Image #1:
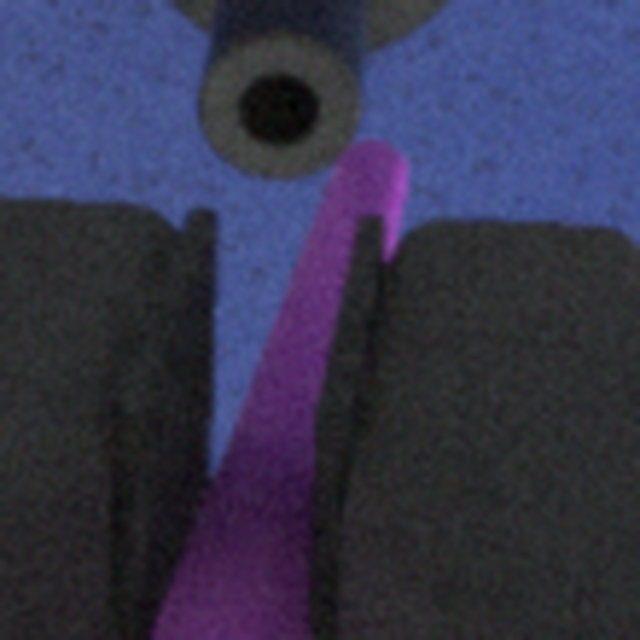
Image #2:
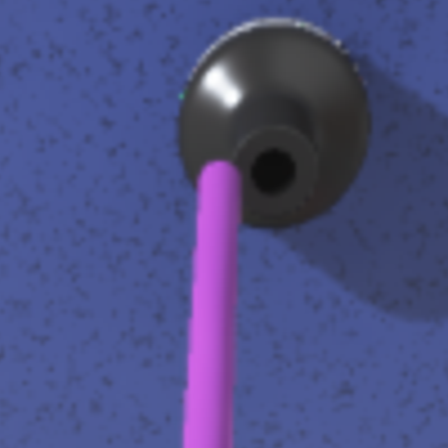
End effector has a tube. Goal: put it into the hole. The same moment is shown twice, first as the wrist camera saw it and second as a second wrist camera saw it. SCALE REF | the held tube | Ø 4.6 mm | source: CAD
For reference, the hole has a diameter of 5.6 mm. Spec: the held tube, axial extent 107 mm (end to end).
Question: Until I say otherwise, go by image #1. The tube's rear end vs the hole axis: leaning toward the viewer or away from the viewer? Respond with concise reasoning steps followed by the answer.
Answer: If it were straight, the tube would be seen about 27° from end-on
It's seen about 9° from end-on
Its rear end leans 27 - 9 = 18° toward the viewer, so its tip points away from the viewer
So: Toward

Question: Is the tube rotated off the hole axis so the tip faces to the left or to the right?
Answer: Right
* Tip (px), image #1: [371, 175]
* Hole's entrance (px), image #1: [278, 110]
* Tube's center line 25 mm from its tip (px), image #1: [351, 241]
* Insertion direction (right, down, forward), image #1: [-0.06, -0.35, 0.93]
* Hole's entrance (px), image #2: [273, 172]
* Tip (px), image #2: [220, 180]
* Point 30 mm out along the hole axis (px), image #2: [274, 217]
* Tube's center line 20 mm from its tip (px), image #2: [215, 269]
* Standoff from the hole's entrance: 8.7 mm
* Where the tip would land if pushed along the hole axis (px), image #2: [222, 168]
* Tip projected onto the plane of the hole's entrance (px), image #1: [374, 116]
